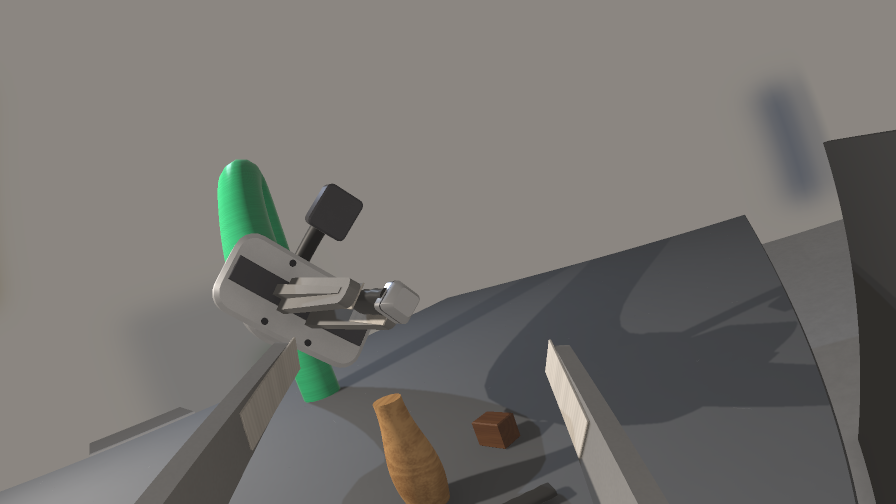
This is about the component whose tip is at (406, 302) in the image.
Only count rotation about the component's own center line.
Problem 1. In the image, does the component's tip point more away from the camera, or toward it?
Toward
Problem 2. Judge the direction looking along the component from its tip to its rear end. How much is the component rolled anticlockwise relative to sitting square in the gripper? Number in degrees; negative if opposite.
-7
